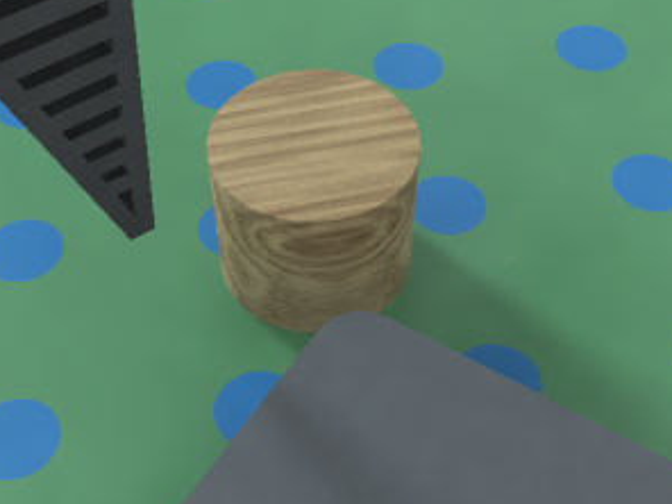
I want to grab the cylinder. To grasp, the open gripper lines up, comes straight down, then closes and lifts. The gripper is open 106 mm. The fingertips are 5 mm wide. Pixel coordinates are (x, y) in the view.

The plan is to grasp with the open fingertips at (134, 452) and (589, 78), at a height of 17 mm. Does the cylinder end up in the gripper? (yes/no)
no
